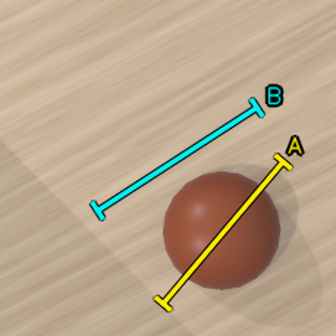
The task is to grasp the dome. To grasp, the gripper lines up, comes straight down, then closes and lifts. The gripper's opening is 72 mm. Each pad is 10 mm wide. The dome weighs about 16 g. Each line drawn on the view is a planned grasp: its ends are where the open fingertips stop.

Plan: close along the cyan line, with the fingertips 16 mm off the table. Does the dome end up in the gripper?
No.
